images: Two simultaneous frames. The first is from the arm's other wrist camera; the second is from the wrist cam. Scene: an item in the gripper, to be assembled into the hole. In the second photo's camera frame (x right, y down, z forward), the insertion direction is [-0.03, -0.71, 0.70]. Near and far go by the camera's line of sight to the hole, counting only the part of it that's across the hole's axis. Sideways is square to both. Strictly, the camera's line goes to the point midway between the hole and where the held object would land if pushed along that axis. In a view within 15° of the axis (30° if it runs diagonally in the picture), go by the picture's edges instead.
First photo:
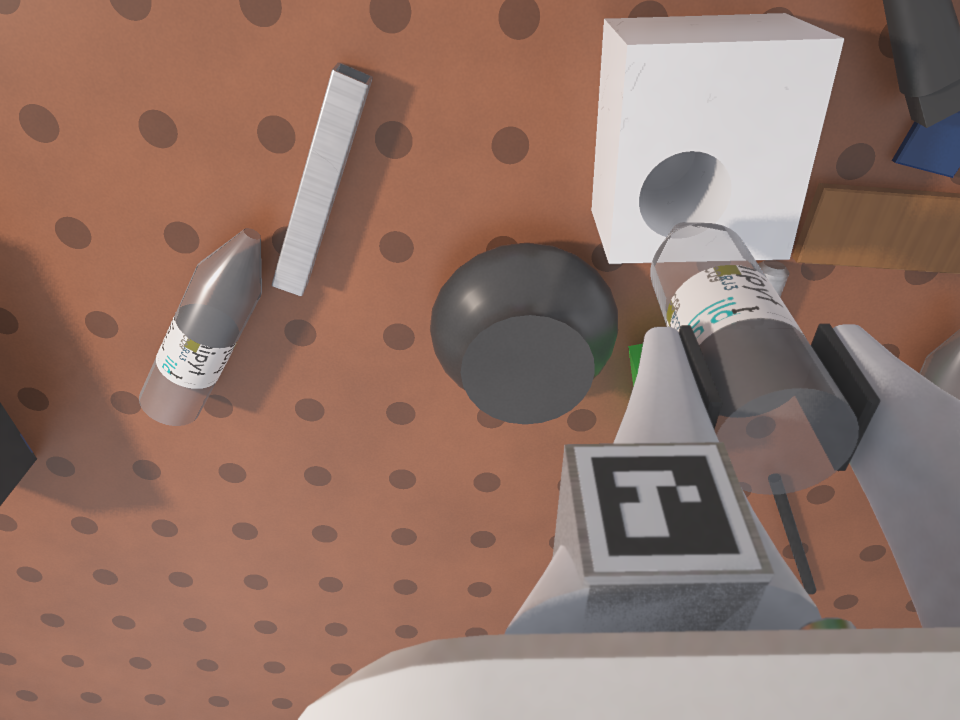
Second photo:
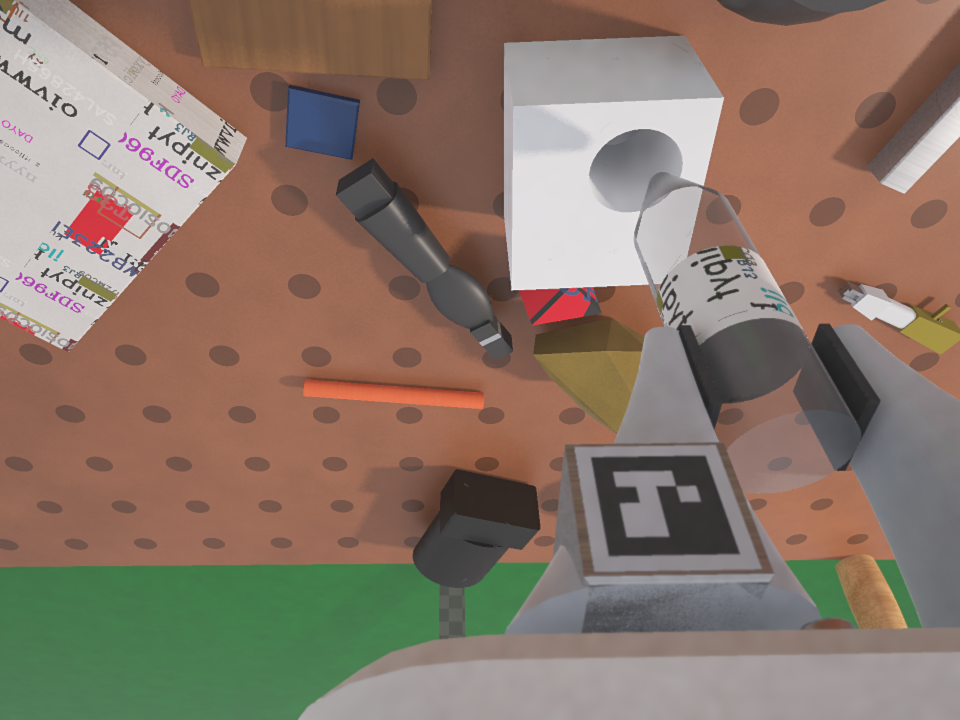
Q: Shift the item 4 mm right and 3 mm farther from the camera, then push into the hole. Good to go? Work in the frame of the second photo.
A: Not yet. That move goes the wrong way. Move the item 4 mm left and 3 mm farther from the camera. Then slide it straight in.
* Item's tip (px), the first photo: (681, 232)
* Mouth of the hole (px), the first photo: (684, 196)
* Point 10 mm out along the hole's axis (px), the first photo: (694, 212)
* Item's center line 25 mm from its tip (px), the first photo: (705, 281)
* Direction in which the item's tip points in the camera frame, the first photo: [0.04, -0.56, 0.83]
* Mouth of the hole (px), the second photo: (635, 172)
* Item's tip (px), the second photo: (660, 182)
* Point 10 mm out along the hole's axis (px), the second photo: (643, 195)
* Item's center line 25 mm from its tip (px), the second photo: (691, 248)
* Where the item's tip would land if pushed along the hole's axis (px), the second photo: (649, 155)
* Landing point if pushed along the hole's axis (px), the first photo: (671, 213)
